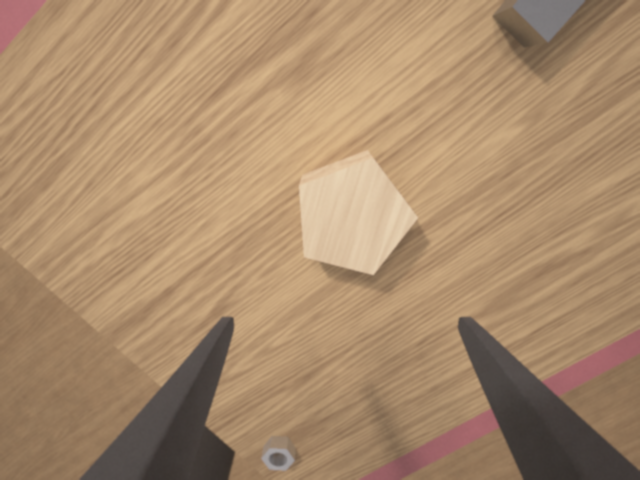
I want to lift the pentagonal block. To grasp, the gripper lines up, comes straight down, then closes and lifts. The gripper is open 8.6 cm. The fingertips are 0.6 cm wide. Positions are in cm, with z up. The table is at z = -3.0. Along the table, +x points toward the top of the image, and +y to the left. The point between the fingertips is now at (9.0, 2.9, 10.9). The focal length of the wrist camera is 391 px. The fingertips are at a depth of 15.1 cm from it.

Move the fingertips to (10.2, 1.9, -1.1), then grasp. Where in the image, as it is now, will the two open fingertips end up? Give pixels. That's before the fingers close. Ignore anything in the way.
(288, 206) and (419, 205)

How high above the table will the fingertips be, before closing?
1.9 cm

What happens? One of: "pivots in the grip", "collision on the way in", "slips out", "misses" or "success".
success
